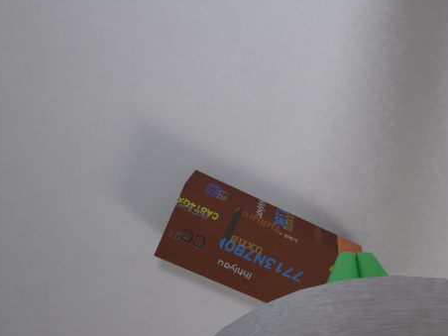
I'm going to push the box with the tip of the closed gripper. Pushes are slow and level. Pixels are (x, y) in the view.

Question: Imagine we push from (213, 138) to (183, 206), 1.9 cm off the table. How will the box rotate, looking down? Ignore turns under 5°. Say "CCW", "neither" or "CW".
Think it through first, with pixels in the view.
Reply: In the view, it goes mostly down.
The center of mass is at (261, 250).
The push's line passes left of the center of mass.
Pushing down, left of the center of mass, turns it counterclockwise.
Answer: CCW
